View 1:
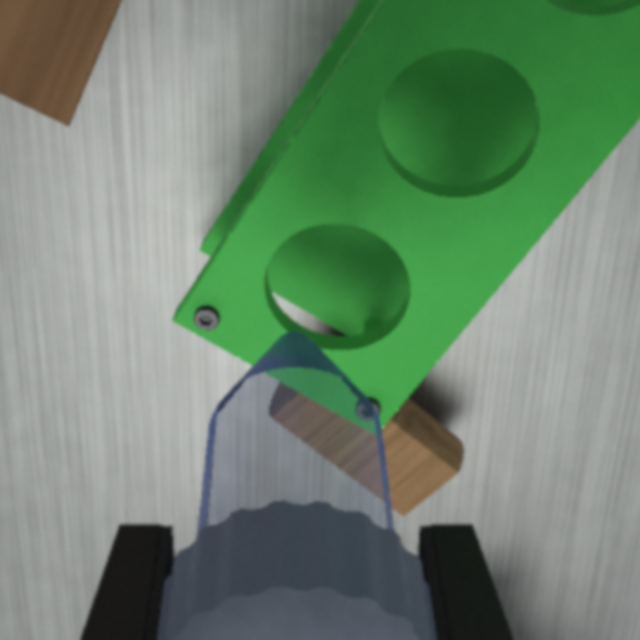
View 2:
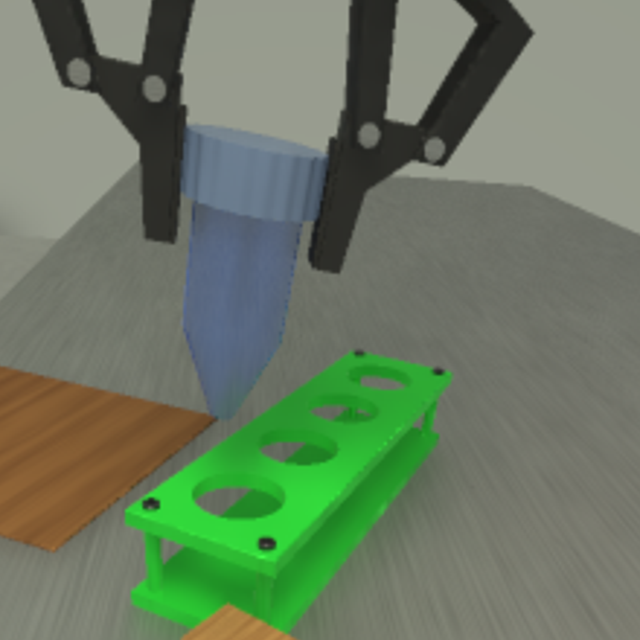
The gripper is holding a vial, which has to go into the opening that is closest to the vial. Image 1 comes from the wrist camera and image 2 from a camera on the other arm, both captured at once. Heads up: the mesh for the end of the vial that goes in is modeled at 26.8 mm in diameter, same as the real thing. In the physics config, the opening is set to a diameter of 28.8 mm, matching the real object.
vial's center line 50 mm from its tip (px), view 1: [296, 570]
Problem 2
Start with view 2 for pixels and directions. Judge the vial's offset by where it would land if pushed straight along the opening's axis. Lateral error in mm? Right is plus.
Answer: -5.8 mm
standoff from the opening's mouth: 24.8 mm
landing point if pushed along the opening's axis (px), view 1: [307, 275]
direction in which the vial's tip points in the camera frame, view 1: [0.00, -0.44, 0.90]
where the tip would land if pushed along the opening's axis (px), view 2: [220, 490]
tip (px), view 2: [221, 414]
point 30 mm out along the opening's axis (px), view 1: [324, 379]
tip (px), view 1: [294, 347]
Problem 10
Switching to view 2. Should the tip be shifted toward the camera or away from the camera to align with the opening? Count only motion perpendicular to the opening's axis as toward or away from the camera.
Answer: toward
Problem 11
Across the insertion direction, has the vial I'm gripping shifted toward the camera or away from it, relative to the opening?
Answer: It has shifted away from the camera.
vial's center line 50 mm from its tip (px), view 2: [246, 226]
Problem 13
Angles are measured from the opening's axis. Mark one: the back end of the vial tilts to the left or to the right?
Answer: right
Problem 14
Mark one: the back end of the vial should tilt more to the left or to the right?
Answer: left
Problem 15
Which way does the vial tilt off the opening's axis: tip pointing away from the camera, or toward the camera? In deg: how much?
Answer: away, 1 degree
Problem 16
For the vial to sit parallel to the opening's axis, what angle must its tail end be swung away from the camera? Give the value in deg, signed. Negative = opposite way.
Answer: 1
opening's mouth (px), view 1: [336, 288]
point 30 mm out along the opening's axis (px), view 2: [242, 401]
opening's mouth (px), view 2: [239, 494]
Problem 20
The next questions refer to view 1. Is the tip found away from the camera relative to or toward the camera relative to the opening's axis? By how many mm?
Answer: toward, 1.9 mm
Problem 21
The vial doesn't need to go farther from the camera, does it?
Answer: Yes, it does.
